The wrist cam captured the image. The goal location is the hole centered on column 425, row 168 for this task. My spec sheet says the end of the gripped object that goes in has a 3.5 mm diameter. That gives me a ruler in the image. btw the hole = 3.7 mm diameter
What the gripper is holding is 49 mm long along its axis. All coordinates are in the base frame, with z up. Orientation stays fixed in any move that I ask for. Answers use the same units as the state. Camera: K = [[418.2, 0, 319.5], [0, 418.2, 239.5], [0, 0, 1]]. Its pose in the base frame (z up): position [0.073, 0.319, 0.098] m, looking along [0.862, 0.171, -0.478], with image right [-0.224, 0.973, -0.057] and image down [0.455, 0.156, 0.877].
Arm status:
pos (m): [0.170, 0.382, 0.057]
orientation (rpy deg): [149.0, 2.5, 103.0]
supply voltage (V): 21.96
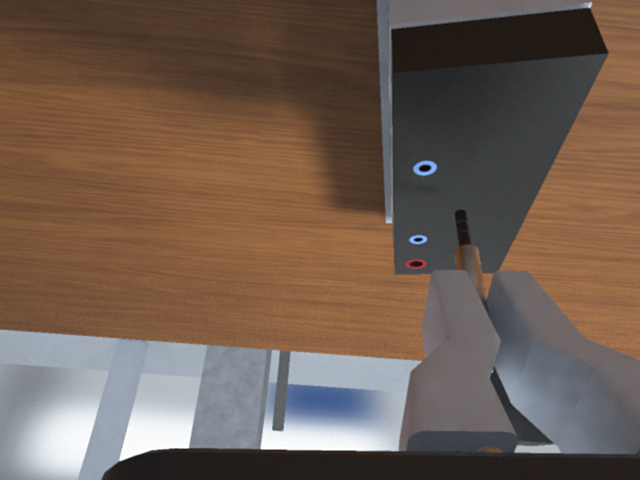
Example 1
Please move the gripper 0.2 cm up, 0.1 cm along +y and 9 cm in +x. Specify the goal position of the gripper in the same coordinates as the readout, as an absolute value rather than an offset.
[0.260, 0.383, 0.059]
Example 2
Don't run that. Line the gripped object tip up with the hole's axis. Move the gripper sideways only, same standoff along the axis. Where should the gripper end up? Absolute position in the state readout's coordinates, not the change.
[0.162, 0.367, 0.057]
